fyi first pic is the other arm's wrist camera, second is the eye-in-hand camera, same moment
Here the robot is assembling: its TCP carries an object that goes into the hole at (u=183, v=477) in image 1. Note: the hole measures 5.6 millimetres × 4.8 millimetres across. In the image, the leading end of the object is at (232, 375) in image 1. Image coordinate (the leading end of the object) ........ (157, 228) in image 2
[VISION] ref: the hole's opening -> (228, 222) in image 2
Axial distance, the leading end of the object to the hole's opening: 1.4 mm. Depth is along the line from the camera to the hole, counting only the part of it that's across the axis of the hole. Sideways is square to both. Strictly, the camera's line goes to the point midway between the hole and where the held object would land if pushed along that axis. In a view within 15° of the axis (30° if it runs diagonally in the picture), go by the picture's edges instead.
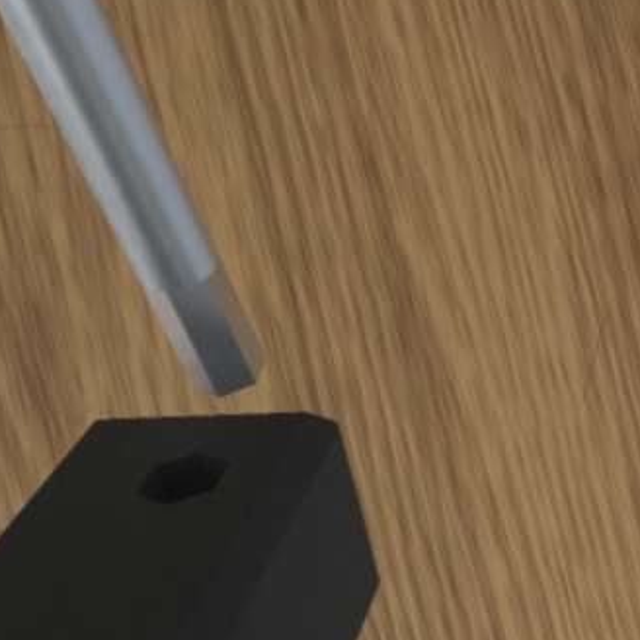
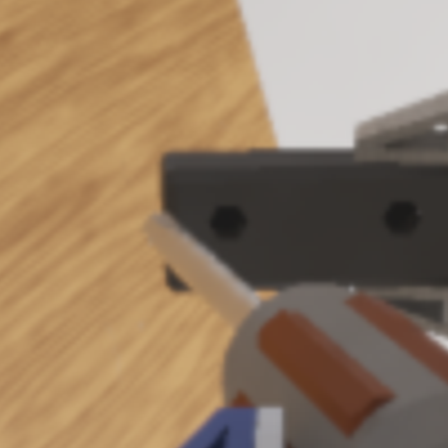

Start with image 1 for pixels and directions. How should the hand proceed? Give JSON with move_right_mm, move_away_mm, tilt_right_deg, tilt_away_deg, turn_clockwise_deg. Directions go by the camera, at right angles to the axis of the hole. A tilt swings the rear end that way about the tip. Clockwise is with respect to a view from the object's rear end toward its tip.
{"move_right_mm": -4.7, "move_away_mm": -8.8, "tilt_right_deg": 6, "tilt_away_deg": 10, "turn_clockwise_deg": 0}
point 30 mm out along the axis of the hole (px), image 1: (23, 22)
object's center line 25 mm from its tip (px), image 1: (81, 66)
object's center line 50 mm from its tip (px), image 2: (261, 327)
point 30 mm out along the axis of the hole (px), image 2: (245, 275)
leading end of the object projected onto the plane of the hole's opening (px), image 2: (156, 226)
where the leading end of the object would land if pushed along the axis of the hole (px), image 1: (237, 392)
